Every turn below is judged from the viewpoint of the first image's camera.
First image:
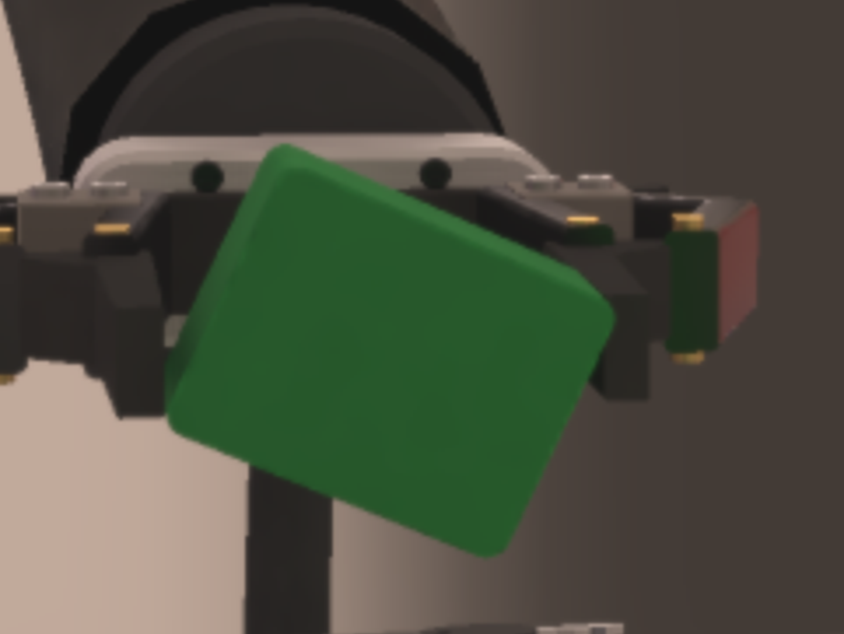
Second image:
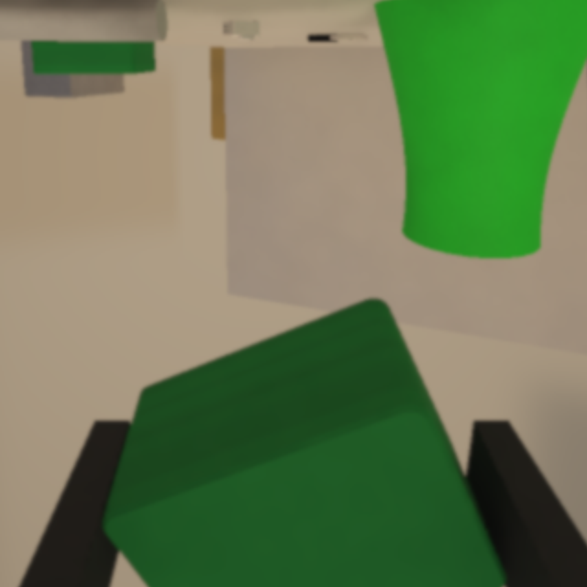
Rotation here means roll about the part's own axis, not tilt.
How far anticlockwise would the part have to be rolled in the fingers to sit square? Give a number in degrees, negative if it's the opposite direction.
25
